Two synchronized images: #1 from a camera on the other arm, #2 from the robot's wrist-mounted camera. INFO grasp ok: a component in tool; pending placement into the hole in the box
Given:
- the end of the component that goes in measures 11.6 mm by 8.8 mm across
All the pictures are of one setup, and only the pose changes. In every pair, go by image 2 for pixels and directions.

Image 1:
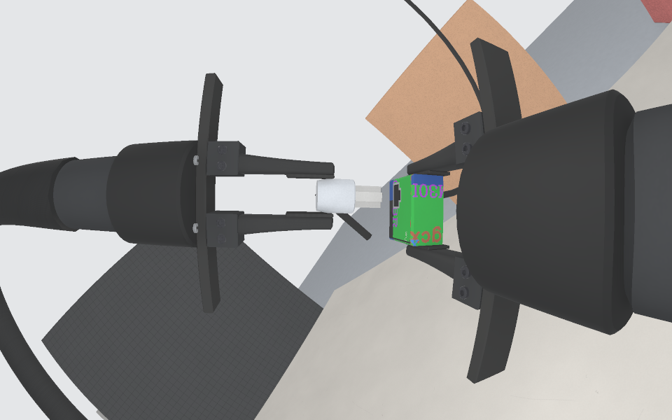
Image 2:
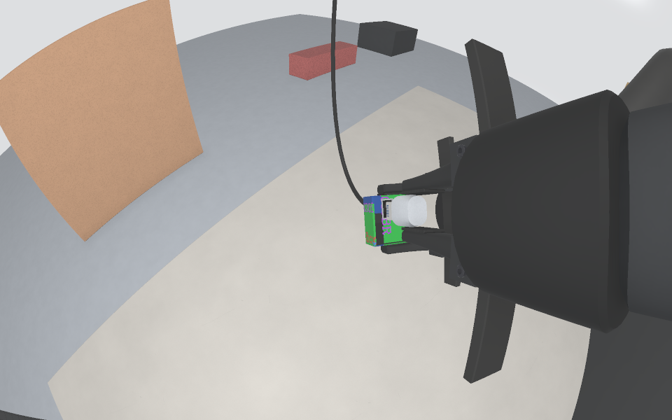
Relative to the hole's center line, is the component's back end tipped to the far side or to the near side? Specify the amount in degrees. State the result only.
Near side, 1°
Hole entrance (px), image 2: [387, 208]

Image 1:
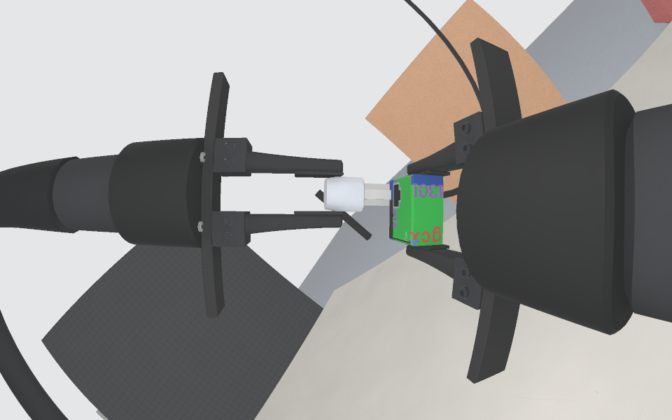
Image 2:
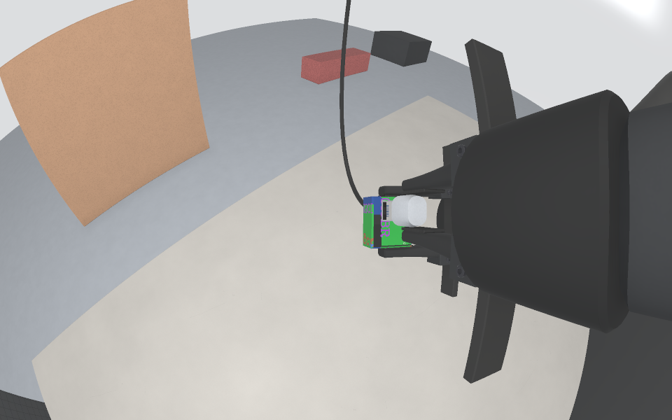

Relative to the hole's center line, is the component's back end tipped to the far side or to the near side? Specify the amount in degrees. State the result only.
0°
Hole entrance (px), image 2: [387, 210]

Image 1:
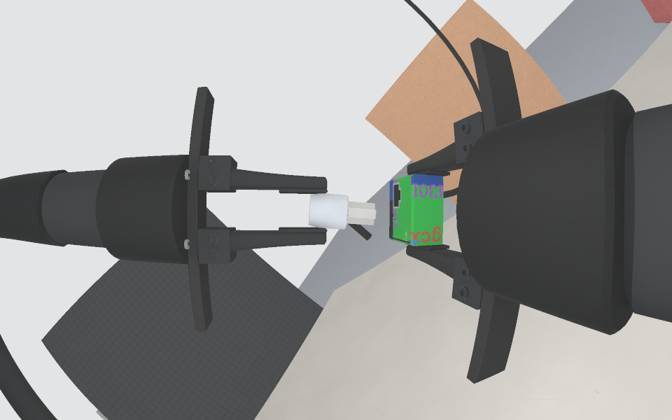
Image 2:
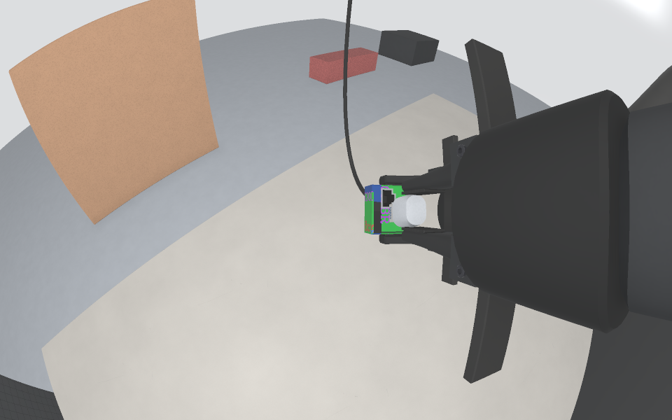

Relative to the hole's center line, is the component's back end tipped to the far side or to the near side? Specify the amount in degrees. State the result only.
Near side, 3°
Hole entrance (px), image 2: [387, 198]

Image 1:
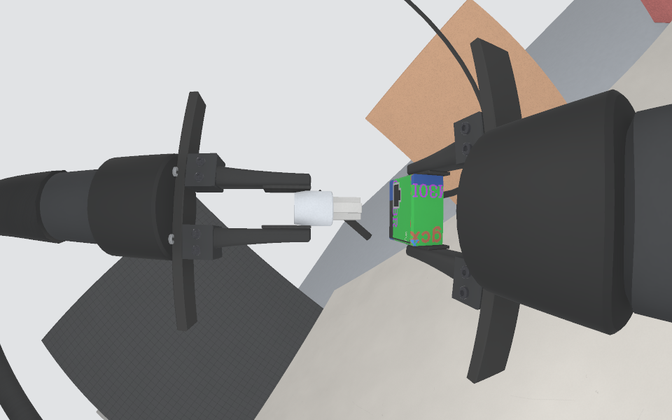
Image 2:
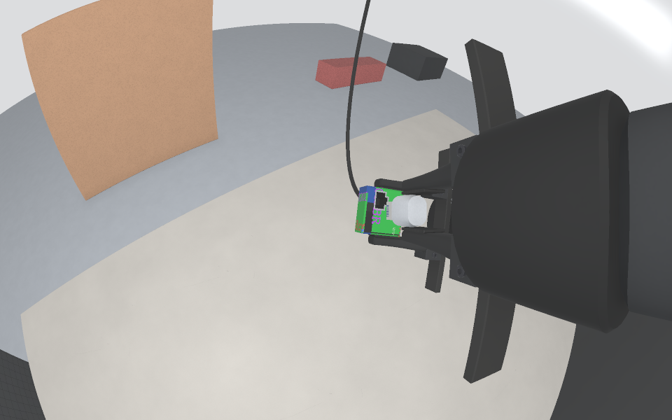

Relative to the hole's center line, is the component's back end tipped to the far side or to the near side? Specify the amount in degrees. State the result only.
0°
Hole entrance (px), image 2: [380, 200]

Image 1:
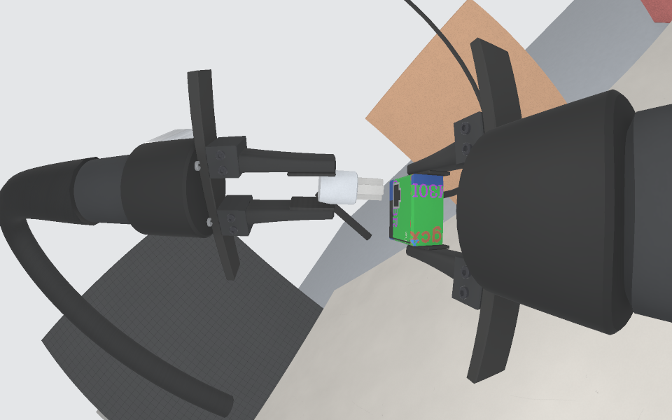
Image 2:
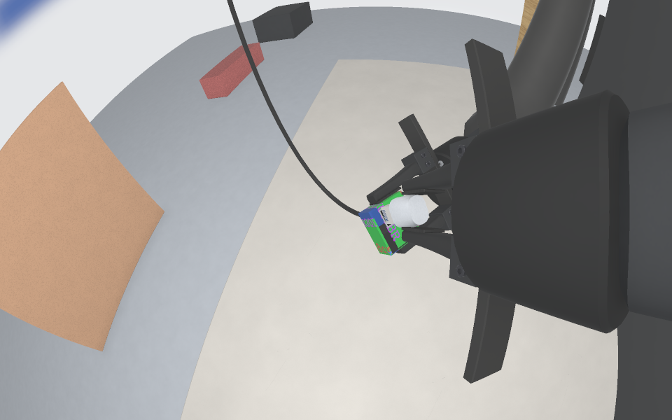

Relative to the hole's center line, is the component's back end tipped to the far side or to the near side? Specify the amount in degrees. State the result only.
Near side, 1°
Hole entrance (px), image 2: [387, 216]

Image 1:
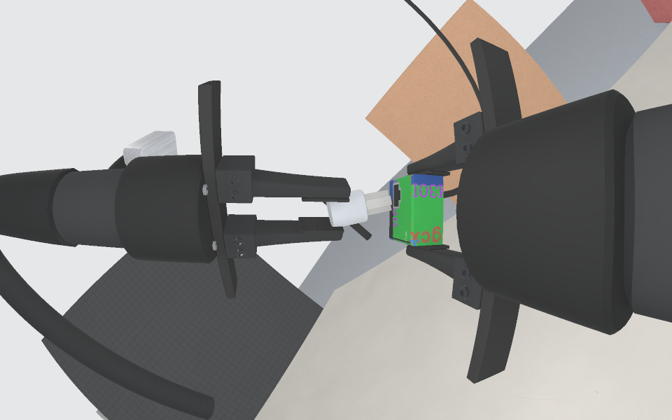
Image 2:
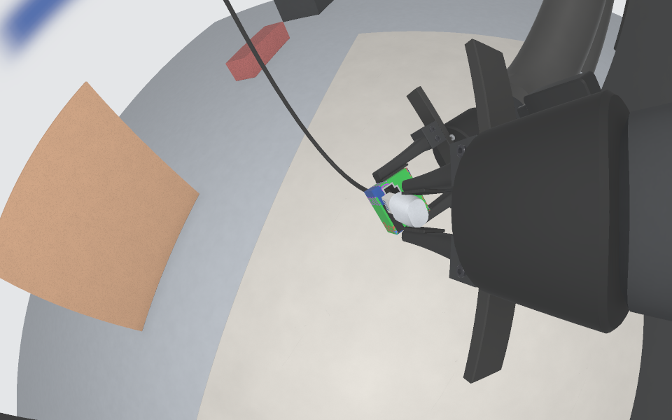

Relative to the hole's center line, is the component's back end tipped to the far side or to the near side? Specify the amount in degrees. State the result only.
Far side, 6°
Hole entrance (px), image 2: [392, 194]
